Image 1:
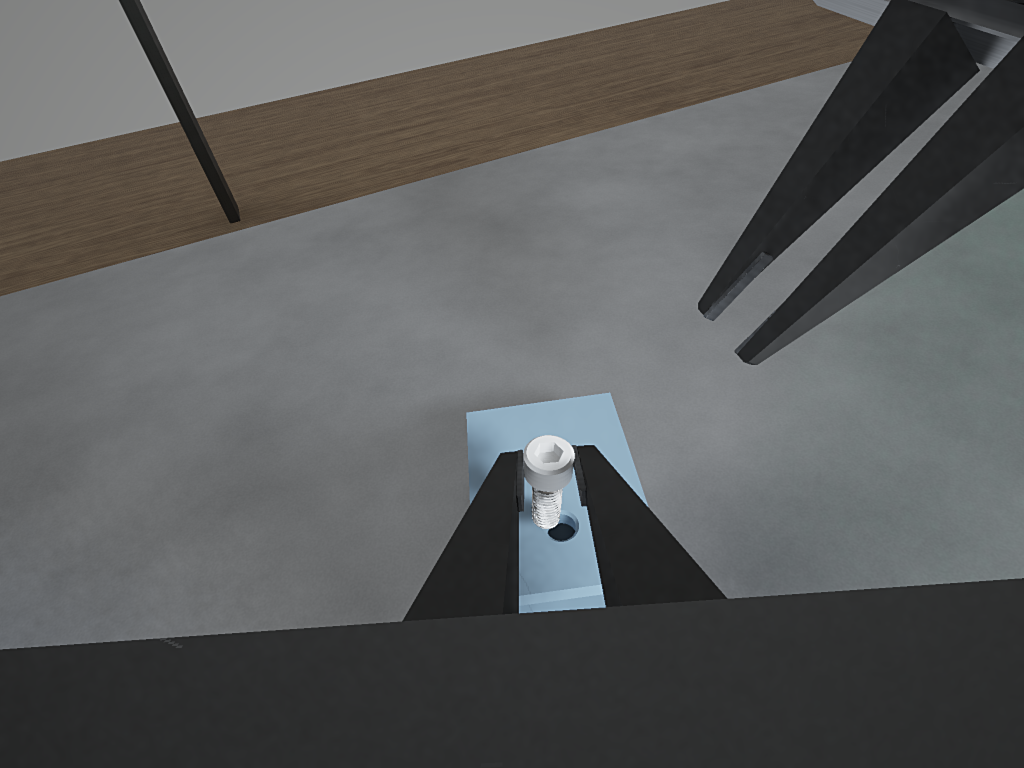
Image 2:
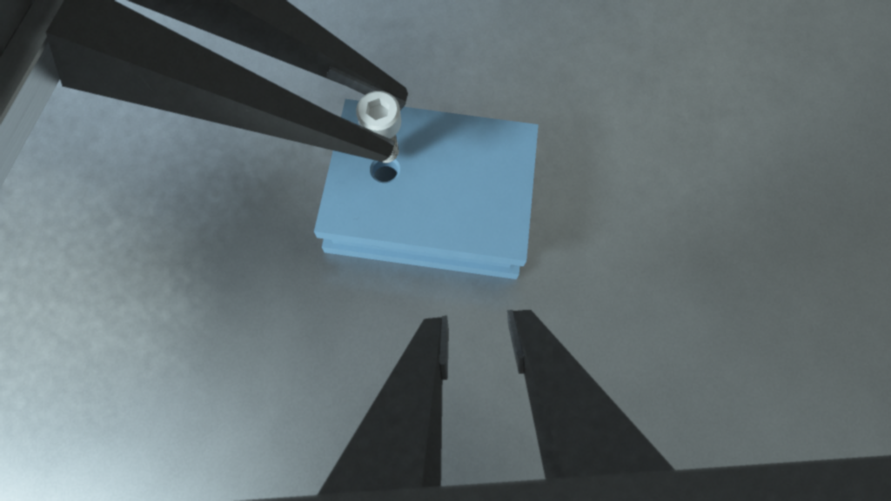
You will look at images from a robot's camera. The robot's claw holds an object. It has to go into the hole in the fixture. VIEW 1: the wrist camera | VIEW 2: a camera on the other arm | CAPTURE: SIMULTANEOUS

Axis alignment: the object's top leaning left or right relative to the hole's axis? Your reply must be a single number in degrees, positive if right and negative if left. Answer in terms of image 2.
-2
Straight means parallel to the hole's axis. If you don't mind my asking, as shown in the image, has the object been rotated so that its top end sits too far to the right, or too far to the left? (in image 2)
Its top end sits 2° too far to the left.
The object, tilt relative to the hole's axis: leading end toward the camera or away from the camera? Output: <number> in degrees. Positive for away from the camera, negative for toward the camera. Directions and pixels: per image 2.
+5
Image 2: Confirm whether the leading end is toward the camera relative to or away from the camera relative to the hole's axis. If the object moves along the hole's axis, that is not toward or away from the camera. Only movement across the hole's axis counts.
Away
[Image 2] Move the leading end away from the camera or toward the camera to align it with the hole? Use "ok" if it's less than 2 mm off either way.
Toward
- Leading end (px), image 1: [545, 517]
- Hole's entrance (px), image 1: [560, 525]
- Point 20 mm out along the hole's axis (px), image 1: [557, 482]
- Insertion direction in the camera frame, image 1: [0.11, 0.73, 0.67]
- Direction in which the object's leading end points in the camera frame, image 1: [0.02, 0.73, 0.69]
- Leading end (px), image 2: [387, 152]
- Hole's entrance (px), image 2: [385, 169]
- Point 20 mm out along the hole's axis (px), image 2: [380, 137]
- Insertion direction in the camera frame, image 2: [-0.03, 0.35, 0.94]
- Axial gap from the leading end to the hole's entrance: 5 mm
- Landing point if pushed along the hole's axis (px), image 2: [387, 159]
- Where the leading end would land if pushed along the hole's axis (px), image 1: [546, 526]
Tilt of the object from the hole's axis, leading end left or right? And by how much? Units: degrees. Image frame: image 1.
Left, 5°
